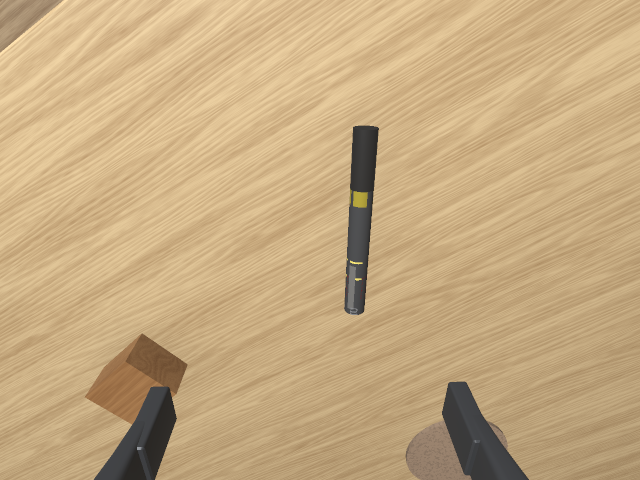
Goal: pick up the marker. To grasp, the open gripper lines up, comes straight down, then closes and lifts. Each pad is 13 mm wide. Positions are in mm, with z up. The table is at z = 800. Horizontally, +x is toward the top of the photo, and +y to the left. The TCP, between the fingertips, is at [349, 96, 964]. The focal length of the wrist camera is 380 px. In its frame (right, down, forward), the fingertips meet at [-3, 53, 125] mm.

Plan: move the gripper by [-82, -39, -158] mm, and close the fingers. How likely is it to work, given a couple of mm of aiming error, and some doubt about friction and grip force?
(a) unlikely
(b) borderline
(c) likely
c

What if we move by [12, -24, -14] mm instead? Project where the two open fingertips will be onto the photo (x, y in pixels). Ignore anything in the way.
[250, 342] and [503, 339]

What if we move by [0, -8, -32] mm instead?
[218, 336] and [437, 333]

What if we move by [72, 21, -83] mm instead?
[157, 130] and [360, 130]

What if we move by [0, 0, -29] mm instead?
[197, 341] and [421, 338]
